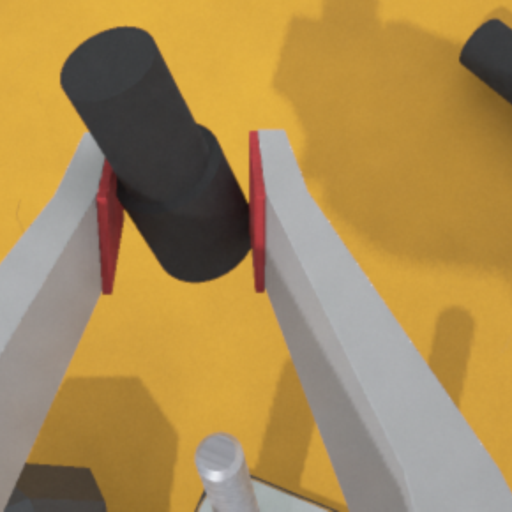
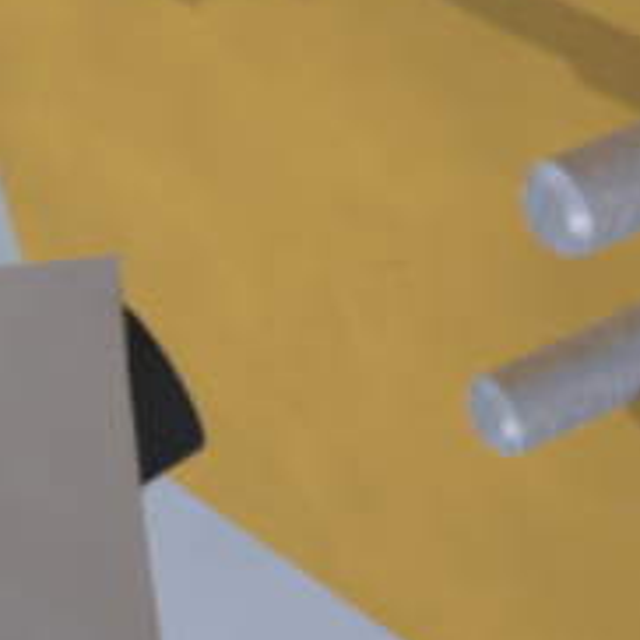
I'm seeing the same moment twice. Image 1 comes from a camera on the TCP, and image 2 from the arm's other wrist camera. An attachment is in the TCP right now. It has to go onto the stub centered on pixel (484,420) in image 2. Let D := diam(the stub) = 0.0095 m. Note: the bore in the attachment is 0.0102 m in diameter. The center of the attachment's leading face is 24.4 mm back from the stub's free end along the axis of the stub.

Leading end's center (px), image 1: [206, 236]
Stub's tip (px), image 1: [218, 453]
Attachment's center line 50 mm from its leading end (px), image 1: [110, 67]
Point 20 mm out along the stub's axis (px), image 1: [202, 404]
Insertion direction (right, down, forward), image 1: [0.14, 0.73, 0.66]
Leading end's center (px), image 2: [158, 373]
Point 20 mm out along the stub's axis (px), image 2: [328, 492]
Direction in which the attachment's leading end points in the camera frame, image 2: [0.85, -0.49, 0.22]
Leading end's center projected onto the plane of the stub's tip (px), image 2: [326, 303]
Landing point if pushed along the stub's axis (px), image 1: [222, 302]
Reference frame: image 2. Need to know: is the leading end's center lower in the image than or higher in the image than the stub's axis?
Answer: Higher
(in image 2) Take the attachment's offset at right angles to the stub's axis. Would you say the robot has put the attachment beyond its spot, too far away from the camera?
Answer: Yes
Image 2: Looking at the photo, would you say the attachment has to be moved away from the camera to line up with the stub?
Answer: No
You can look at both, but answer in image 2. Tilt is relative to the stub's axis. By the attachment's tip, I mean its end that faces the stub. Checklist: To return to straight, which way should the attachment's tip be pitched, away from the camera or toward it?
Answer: The tip should be pitched 5.2° away from the camera.
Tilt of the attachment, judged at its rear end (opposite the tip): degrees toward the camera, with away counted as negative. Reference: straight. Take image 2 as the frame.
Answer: -5.2°
